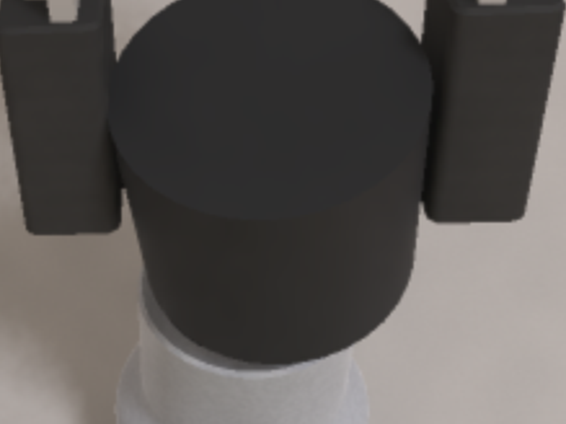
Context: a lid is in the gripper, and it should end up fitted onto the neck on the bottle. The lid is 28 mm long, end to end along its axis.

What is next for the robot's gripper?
Swing the lid's upper end 5.2° right and 9.2° away from the camera, pivoting on its lower end. Shift the lid 3 mm left. Then slide it straight on.
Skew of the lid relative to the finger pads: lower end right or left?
right
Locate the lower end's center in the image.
[277, 247]
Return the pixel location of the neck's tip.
[248, 285]
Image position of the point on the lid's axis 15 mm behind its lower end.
[271, 170]
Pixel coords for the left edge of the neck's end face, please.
[142, 276]
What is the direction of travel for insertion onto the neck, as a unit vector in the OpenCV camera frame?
[0.03, 0.66, 0.75]
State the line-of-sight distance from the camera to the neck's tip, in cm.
14.1 cm
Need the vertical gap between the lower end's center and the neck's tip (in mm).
7
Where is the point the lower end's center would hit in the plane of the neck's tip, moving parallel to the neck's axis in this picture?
[273, 286]
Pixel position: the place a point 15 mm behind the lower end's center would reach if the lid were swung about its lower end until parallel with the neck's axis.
[285, 154]
